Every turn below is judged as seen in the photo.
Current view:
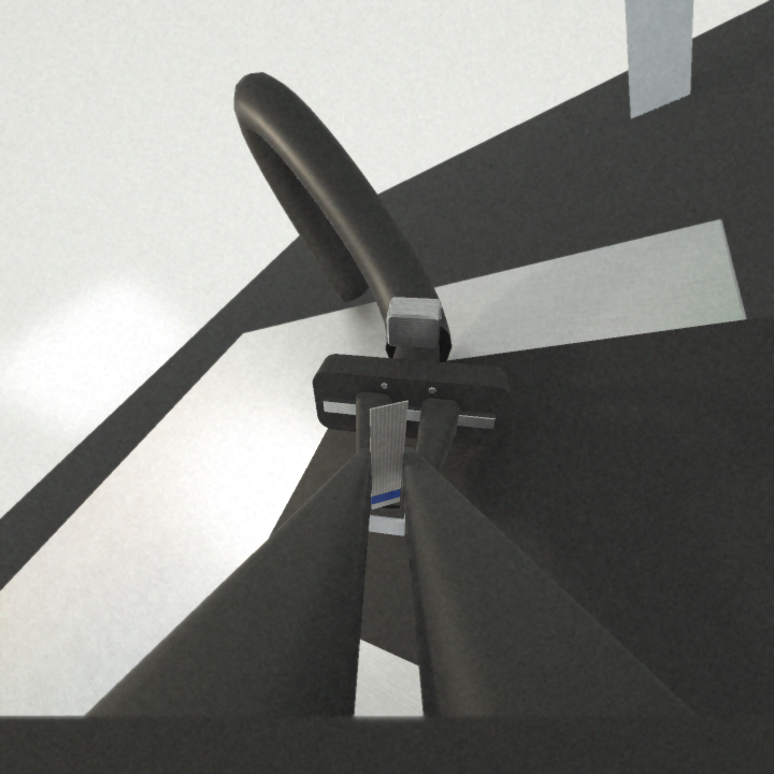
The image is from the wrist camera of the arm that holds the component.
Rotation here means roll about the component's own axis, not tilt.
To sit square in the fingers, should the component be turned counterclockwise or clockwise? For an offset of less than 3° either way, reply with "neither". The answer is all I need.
Clockwise
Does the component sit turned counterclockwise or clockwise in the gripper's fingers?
Counterclockwise
